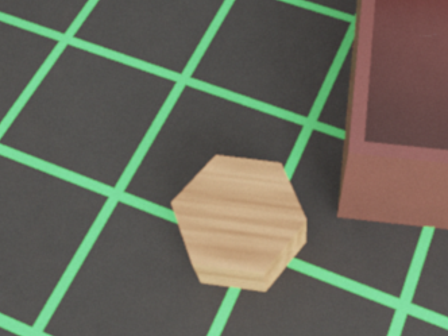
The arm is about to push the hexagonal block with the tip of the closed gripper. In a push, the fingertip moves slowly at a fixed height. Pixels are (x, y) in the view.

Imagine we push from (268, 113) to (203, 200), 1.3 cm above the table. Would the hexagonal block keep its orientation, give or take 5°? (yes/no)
no
